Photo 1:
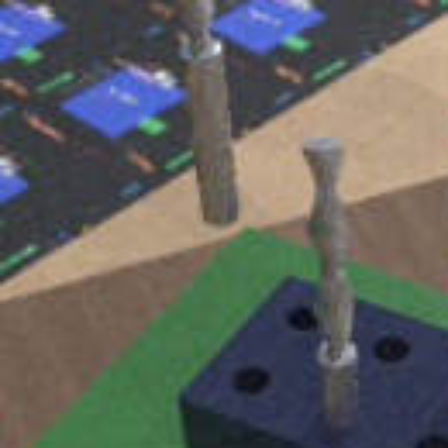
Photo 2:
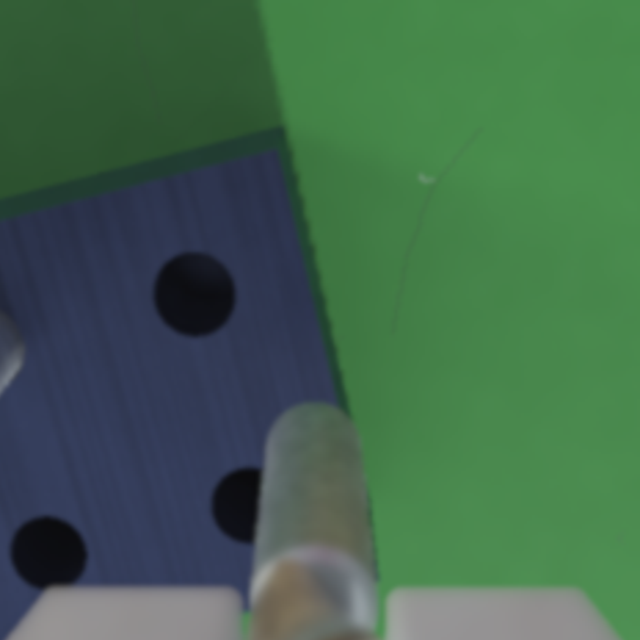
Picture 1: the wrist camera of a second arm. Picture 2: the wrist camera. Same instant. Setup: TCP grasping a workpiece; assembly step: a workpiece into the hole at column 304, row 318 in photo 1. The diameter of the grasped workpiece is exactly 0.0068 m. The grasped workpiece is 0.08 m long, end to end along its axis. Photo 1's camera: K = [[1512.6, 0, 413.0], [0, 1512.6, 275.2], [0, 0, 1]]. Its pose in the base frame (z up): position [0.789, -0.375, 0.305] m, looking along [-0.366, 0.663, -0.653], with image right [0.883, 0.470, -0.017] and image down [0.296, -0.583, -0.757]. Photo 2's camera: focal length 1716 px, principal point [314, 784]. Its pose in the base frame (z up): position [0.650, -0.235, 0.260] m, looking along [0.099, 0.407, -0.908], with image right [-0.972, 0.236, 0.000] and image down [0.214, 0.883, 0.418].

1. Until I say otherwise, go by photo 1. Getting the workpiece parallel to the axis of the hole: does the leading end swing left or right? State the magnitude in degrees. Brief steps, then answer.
Leading end at [221, 217]
30 mm back along its center line: [203, 75]
If it were straight, that would be at [203, 75]
The difference has a component of 0.0 px right
At about 6.1 px/mm, that's 0.0 / 6.1 = 0.0 mm
Its rear end leans asin(0.0 / 30) = 0° that way
Answer: 0 degrees

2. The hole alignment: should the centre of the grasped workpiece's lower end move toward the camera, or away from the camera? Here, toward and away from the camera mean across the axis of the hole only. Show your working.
Photo 1: leading end at [221, 217], hole at [304, 318]
Photo 2: leading end at [314, 447], hole at [250, 506]
Let g be the gap along the axis, d the offset away from photo 1's camera, and s the offset to the right in photo 1
s ≈ -13.3 mm
In photo 1 it looks 19.1 mm out along the axis: 0.74 g + 0.67 d + 0.02 s = 19.1
In photo 2 it looks 4.1 mm across the axis (right is positive): 0.85 d - 0.53 s = 4.1
Solving: g = 29.3 mm, d = -3.5 mm
Answer: Away

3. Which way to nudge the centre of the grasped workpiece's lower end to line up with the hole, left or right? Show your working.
Leading end at [221, 217], hole at [304, 318]
Gap along the axis ≈ 29.4 mm
Pushed straight in, it lands at [237, 338]
Its miss has a component of 69.4 px left
Scale that way ≈ 5.23 px/mm
Offset = 69.4 / 5.23 = 13.3 mm
Answer: Right

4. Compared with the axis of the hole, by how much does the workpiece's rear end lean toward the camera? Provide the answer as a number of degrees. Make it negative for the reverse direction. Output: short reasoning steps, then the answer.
If it were straight, the workpiece would be seen about 52° from end-on
It's seen about 52° from end-on
Its rear end leans 52 - 52 = 0°
Answer: 0
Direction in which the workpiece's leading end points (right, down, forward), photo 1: [0.02, 0.76, 0.65]
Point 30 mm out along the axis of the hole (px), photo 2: [236, 615]
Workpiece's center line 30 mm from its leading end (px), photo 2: [314, 577]
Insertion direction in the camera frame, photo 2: [0.00, -0.42, 0.91]
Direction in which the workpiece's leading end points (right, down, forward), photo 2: [0.00, -0.42, 0.91]
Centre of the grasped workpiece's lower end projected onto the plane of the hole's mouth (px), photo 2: [314, 366]

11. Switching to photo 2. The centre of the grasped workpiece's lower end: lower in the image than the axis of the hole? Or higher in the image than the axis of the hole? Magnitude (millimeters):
Higher, 12.5 mm

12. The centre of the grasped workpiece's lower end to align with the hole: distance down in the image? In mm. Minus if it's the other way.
12.5
